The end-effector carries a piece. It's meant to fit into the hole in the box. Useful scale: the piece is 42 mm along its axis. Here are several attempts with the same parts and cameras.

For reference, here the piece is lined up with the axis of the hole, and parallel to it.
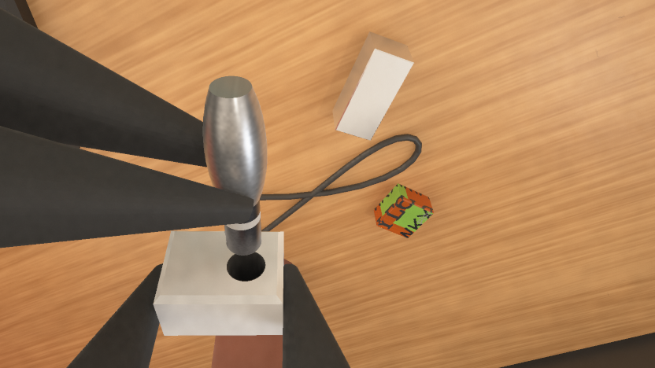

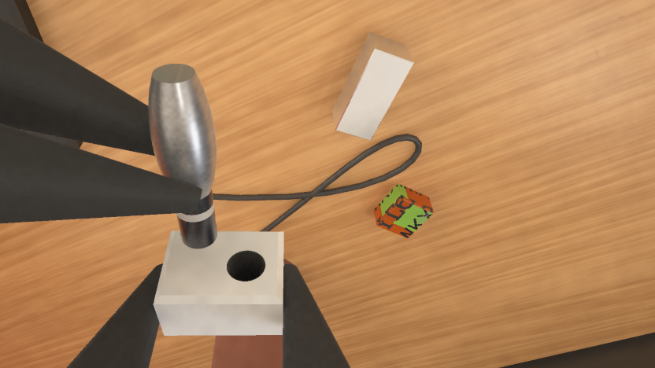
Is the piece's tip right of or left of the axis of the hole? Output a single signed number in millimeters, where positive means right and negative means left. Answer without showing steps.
-10.1

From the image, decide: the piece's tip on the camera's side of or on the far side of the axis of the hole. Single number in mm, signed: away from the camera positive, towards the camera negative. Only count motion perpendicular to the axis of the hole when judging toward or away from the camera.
3.0

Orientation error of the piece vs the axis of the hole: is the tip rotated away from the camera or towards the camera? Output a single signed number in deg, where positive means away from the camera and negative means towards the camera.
-2
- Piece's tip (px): [199, 236]
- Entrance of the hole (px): [246, 265]
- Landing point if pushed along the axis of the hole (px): [204, 262]
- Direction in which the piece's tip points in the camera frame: [-0.05, 0.74, 0.67]

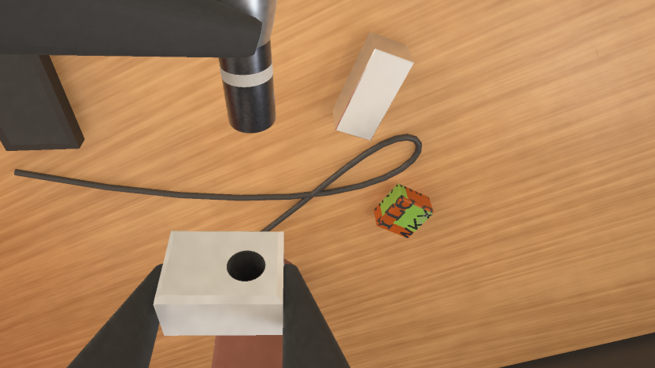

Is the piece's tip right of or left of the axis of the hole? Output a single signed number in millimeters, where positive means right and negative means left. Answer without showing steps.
3.4

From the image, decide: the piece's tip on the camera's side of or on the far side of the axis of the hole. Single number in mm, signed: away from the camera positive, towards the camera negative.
-4.2

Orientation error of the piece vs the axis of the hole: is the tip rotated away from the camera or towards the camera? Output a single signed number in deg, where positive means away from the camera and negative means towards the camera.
-1
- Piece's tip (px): [252, 119]
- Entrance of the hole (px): [246, 265]
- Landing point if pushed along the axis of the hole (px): [260, 277]
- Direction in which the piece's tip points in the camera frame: [0.01, 0.71, 0.70]

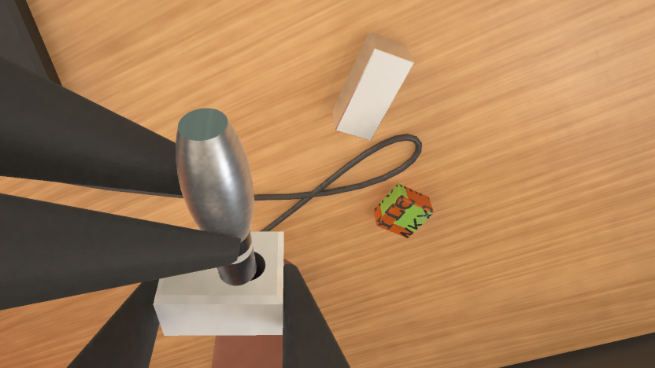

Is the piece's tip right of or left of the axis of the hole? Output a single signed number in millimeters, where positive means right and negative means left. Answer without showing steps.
-2.0

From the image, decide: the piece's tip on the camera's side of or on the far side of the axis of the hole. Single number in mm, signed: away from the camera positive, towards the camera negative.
-9.5

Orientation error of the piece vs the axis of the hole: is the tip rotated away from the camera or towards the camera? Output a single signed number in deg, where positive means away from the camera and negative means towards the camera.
5
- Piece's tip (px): [237, 269]
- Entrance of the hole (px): [246, 265]
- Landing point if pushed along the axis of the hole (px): [240, 298]
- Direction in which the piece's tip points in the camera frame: [0.01, 0.64, 0.77]

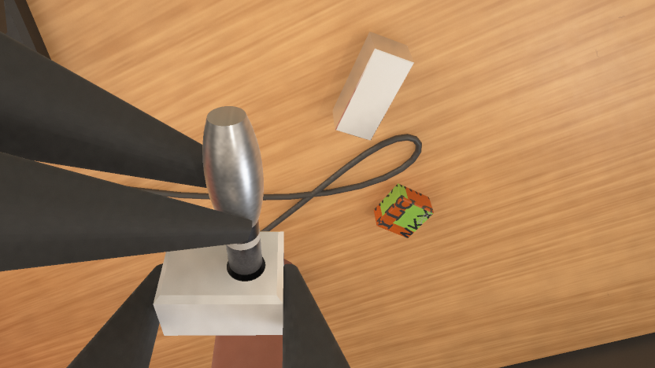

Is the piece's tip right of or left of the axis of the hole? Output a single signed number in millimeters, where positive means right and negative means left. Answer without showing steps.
0.0

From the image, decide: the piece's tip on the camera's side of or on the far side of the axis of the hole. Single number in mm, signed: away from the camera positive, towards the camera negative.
0.0

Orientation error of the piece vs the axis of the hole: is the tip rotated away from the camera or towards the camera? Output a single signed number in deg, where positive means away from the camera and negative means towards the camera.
-4
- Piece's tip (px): [245, 262]
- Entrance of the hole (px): [246, 265]
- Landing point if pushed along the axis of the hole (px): [246, 265]
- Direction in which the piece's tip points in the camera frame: [0.00, 0.76, 0.65]

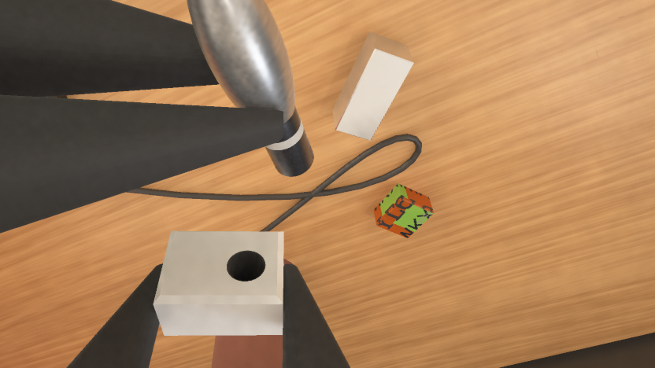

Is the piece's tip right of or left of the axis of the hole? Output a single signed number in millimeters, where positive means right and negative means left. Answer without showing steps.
11.6

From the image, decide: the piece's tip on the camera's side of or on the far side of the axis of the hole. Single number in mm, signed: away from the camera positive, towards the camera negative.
1.0

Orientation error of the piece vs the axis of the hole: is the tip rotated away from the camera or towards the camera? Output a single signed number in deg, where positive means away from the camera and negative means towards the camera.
11
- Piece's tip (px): [294, 161]
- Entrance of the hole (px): [246, 265]
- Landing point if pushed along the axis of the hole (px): [292, 260]
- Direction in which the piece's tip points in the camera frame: [0.25, 0.53, 0.81]

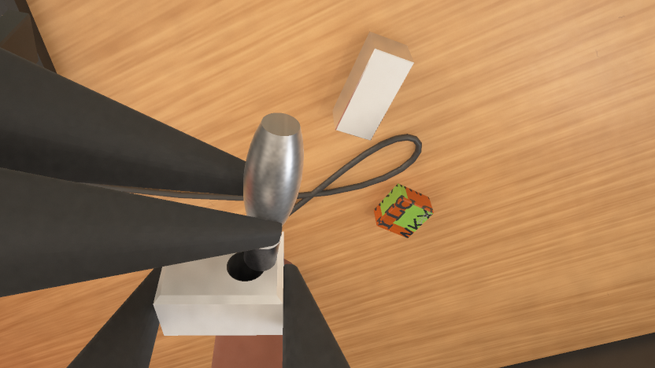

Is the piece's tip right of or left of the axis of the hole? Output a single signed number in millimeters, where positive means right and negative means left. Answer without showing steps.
3.6

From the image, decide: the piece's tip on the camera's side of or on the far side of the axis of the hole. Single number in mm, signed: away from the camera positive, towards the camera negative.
1.3

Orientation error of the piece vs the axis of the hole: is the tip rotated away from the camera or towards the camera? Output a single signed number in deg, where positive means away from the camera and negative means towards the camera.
1
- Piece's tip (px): [260, 258]
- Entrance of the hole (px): [246, 265]
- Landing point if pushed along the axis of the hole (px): [260, 260]
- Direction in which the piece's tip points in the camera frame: [-0.17, 0.70, 0.70]

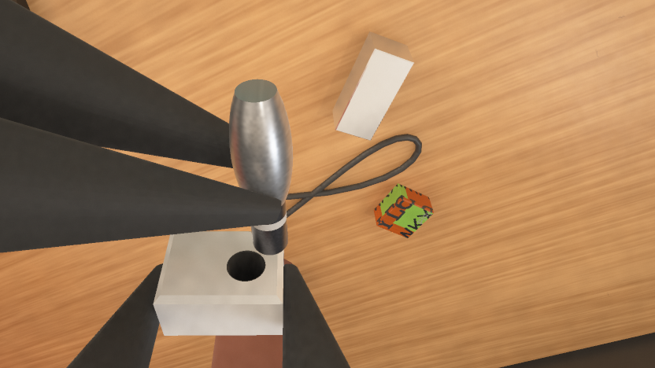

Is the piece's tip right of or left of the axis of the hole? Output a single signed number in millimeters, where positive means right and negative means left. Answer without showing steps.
6.3

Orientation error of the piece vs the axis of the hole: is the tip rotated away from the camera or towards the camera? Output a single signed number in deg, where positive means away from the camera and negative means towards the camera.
1
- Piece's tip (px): [270, 242]
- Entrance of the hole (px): [246, 265]
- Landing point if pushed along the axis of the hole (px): [271, 264]
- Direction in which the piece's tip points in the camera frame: [0.01, 0.70, 0.72]
